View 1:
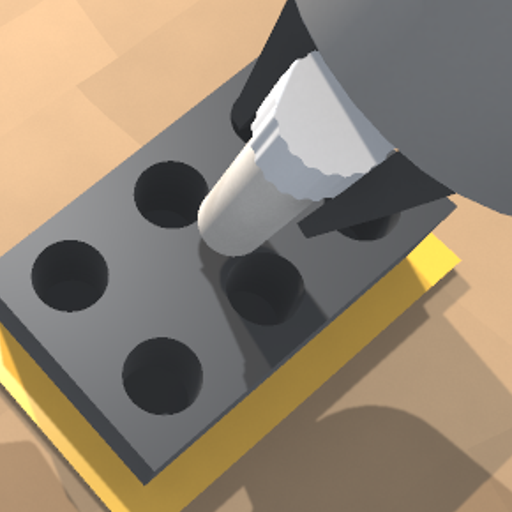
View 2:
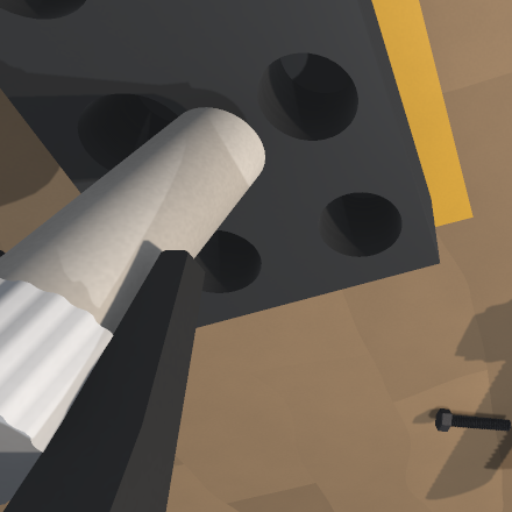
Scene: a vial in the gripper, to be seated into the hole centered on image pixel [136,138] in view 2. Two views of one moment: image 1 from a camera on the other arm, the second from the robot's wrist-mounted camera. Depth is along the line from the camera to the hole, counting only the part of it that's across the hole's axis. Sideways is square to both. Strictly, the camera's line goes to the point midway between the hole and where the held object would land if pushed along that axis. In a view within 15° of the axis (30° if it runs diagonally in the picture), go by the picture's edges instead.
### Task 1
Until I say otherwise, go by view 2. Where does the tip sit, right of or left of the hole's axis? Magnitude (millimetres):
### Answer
Right, 12.9 mm
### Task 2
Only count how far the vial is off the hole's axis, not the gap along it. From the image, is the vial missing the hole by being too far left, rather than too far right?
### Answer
No
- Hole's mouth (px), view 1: [265, 288]
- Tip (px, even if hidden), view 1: [231, 222]
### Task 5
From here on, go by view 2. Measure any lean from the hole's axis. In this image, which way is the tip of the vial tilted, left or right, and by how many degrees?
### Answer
Right, 9 degrees
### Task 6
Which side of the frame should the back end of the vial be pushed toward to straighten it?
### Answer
Right
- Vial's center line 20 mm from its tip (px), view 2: [162, 205]
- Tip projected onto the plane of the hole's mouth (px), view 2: [229, 131]
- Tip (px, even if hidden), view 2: [221, 146]
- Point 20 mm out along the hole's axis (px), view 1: [286, 254]
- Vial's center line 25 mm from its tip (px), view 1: [266, 186]
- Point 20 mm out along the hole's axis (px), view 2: [87, 194]
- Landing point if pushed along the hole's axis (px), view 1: [226, 234]
